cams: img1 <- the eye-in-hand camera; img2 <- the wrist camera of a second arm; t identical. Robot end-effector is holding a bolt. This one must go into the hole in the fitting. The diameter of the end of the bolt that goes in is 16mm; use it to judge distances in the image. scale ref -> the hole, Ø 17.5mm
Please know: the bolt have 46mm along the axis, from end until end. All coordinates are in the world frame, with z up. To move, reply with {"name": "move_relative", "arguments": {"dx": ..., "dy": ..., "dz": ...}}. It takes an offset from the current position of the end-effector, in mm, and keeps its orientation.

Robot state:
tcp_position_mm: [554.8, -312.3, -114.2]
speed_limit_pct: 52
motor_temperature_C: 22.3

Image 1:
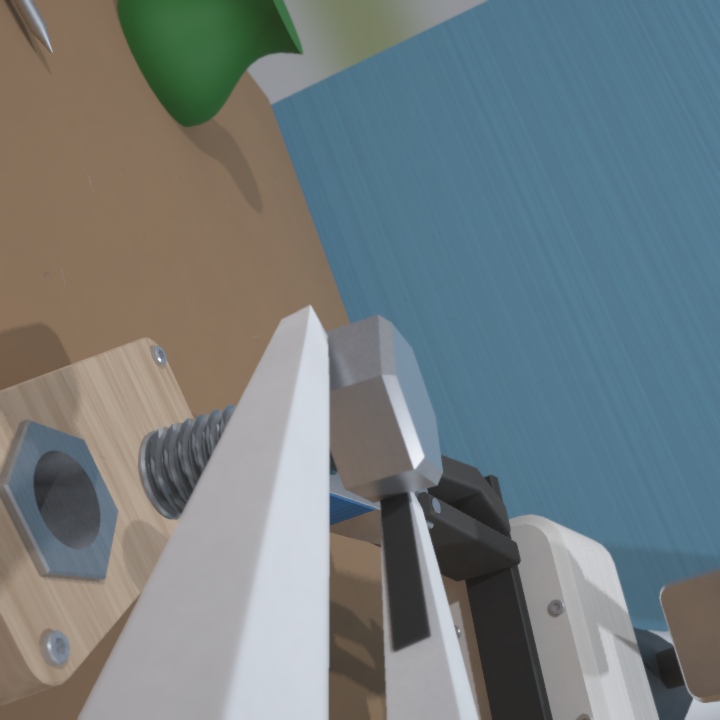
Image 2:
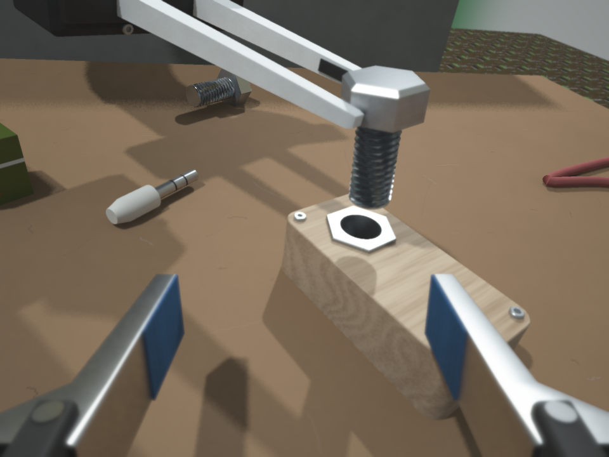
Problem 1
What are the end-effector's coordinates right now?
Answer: [554.8, -312.3, -114.2]

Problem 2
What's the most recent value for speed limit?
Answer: 52%

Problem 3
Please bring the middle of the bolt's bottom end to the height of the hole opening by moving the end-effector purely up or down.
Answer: {"name": "move_relative", "arguments": {"dx": 0.0, "dy": 0.0, "dz": -15.7}}

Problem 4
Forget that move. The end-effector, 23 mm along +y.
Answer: {"name": "move_relative", "arguments": {"dx": 0.0, "dy": 23.0, "dz": 0.0}}
